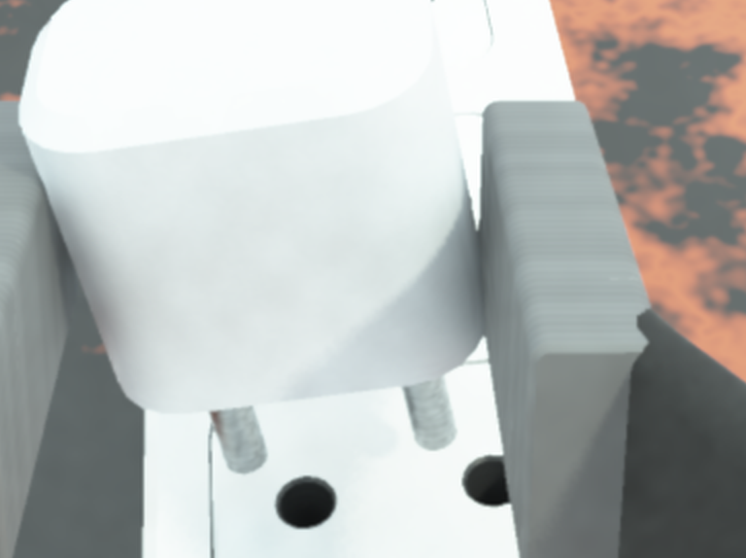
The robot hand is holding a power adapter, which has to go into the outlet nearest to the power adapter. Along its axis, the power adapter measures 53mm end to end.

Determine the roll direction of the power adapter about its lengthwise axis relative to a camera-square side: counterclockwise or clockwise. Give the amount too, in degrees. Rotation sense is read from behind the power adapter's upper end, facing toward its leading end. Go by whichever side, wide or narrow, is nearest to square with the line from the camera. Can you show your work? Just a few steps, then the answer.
Across its leading end, its midline runs from (227, 462) to (457, 433)
Square to the camera, that would run from (228, 482) to (453, 413)
So it's rolled about 13° clockwise
Final answer: 13° clockwise
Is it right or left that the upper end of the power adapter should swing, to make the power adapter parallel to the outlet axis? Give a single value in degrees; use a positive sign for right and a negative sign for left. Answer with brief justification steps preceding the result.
Leading end at (341, 448)
50 mm back along its center line: (228, 56)
If it were straight, that would be at (286, 70)
The difference has a component of 56.8 px left
At about 12.09 px/mm, that's 56.8 / 12.09 = 4.7 mm
Its upper end leans asin(4.7 / 50) = 5° that way, so its leading end points right
Final answer: 5
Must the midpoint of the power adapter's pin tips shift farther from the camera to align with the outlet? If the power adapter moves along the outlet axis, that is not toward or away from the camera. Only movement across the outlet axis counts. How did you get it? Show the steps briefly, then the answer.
Leading end at (341, 448), outlet at (399, 491)
Gap along the axis ≈ 6.7 mm
Pushed straight in, it lands at (347, 488)
Its miss has a component of 9.6 px farther from the camera
Scale that way ≈ 8.35 px/mm
Offset = 9.6 / 8.35 = 1.1 mm
Final answer: No
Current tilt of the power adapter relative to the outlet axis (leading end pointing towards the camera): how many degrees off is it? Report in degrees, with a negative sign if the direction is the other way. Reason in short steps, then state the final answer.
If it were straight, the power adapter would be seen about 37° from end-on
It's seen about 41° from end-on
Its upper end leans 41 - 37 = 4° farther from the camera, so its leading end points closer to the camera
Final answer: 4
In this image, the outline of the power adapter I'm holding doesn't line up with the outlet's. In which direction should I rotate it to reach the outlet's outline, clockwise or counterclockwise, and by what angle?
Counterclockwise, 4°.
